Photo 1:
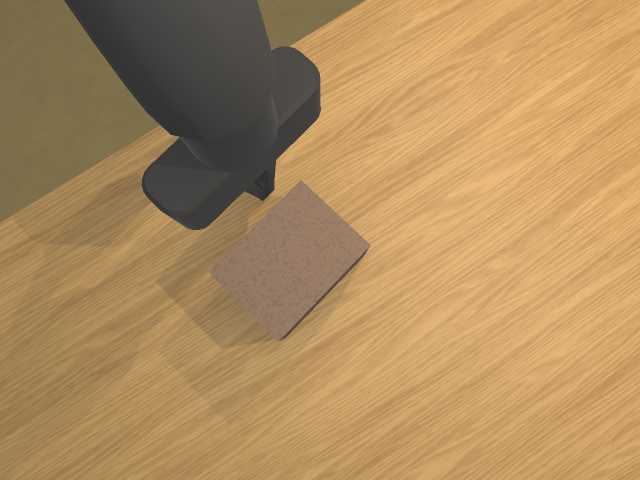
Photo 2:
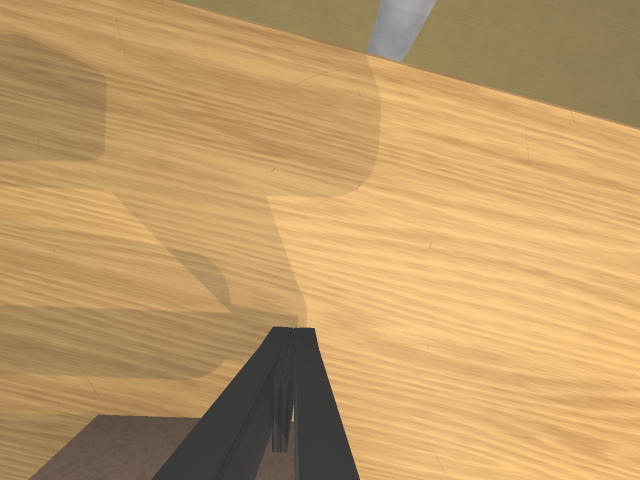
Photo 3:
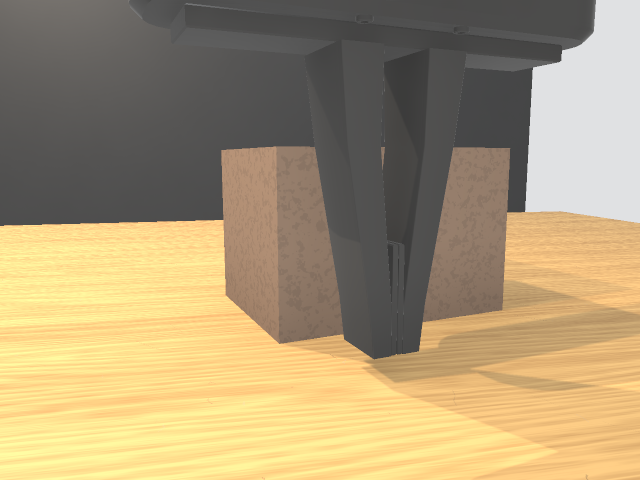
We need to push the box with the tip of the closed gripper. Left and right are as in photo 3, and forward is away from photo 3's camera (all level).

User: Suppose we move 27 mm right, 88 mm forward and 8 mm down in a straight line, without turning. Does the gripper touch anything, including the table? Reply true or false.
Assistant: true
